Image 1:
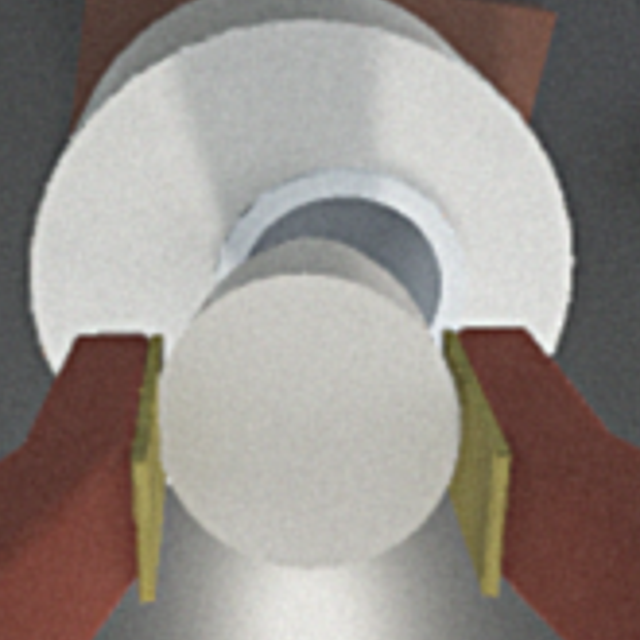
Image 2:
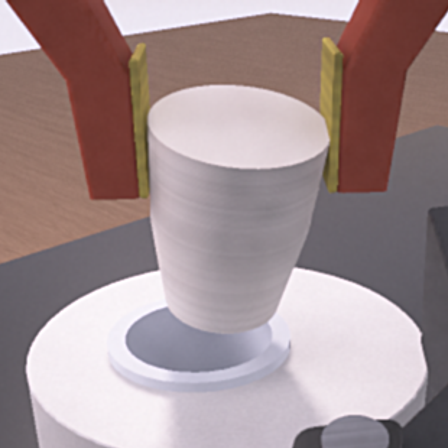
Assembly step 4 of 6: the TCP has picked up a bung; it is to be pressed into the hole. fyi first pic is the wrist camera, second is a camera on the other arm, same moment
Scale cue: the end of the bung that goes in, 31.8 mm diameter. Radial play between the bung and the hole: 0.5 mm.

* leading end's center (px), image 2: [221, 296]
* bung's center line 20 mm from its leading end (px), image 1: [309, 362]
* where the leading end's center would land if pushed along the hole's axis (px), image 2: [222, 333]
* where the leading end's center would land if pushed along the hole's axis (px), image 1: [307, 291]
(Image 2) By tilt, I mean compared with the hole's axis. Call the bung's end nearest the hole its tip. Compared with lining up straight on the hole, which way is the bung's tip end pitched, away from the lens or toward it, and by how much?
Away from the lens, 12°
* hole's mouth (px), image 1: [340, 291]
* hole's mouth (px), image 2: [198, 334]
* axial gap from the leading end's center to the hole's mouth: 9.1 mm
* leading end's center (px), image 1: [312, 318]
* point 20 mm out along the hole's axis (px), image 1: [356, 355]
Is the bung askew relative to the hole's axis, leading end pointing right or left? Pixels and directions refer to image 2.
left
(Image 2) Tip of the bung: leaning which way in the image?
Left
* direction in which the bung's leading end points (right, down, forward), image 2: [-0.08, 0.75, 0.65]
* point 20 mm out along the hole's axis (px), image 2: [194, 250]
